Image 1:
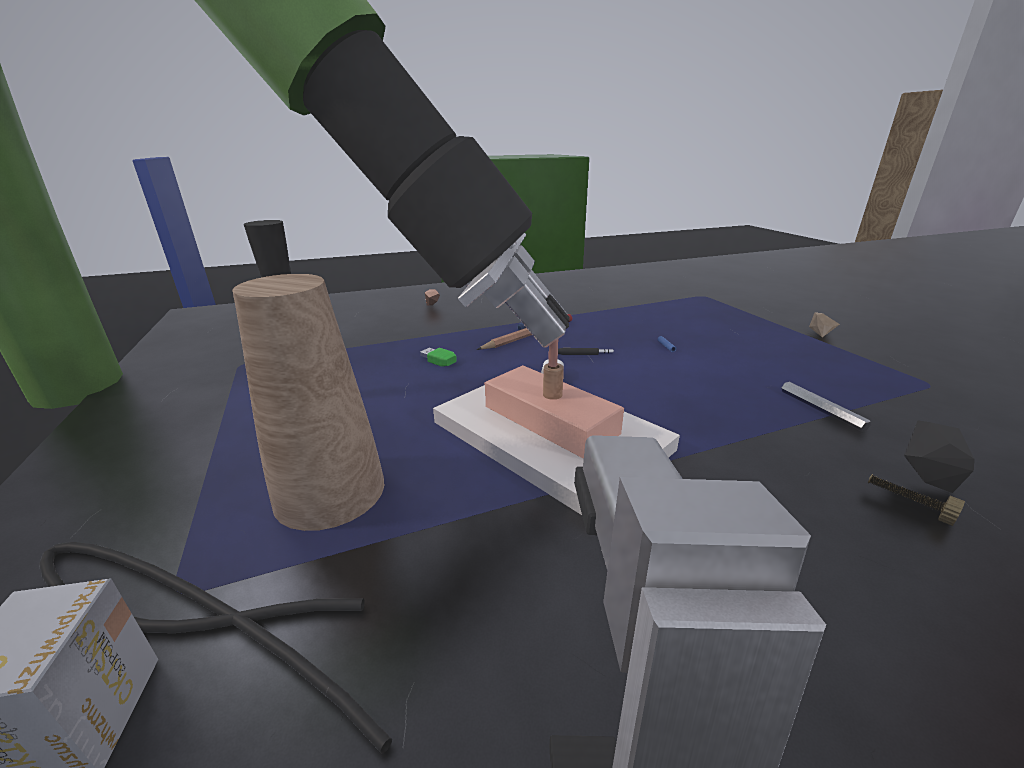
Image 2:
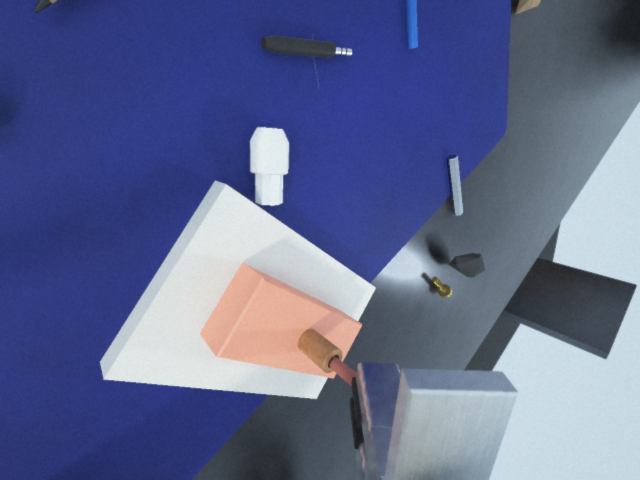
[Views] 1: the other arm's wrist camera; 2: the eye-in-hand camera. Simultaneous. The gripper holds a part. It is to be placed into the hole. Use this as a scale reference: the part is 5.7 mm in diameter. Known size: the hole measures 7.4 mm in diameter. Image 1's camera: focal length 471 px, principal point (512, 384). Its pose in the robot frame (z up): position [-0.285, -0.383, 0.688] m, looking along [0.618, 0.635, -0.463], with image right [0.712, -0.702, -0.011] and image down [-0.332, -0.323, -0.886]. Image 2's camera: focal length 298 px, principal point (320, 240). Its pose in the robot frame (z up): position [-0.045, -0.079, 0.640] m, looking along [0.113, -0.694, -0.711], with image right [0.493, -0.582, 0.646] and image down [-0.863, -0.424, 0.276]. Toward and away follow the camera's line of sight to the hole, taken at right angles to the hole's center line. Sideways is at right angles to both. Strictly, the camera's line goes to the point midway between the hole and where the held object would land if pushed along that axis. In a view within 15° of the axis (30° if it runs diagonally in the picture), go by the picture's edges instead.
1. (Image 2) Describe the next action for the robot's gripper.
It's lined up and straight, so push it straight in.
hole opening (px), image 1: (553, 366)
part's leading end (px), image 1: (552, 366)
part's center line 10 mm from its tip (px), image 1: (553, 351)
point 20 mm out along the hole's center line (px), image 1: (554, 337)
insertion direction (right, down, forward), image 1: [0.01, 0.89, 0.46]
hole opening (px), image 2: (333, 361)
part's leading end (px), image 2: (333, 362)
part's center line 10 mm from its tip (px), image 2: (347, 374)
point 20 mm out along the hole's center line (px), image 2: (364, 387)
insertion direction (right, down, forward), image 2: [-0.65, -0.28, 0.71]
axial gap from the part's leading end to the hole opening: 0.2 mm
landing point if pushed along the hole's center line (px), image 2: (332, 361)
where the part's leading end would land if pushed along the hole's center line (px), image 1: (552, 366)
